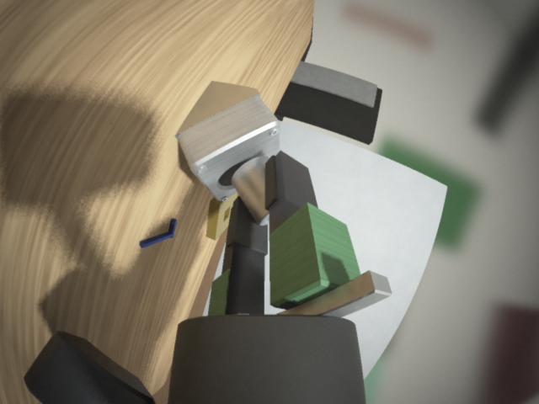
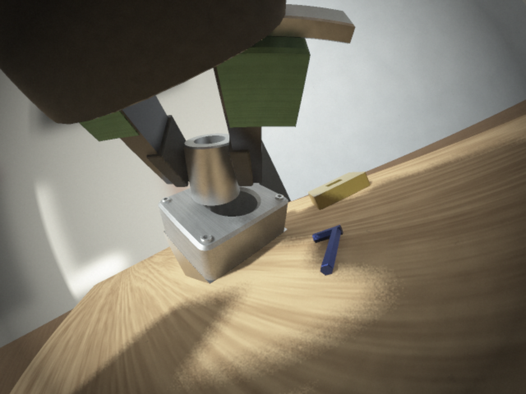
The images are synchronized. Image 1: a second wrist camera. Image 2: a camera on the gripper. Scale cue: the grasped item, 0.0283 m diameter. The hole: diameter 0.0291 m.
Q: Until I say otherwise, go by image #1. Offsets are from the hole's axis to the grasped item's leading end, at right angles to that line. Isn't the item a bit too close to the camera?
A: Yes
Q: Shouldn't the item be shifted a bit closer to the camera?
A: No
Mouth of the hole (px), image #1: [239, 175]
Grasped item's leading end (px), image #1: [251, 171]
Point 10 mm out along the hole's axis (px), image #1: [246, 187]
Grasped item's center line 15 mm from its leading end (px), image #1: [264, 190]
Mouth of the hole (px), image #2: [233, 199]
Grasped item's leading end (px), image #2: [215, 192]
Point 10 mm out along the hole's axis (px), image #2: [232, 184]
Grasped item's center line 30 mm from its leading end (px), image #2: [210, 142]
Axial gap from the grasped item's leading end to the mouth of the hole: 5 mm
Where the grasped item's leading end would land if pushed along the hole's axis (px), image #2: [216, 199]
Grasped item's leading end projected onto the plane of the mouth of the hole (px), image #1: [247, 165]
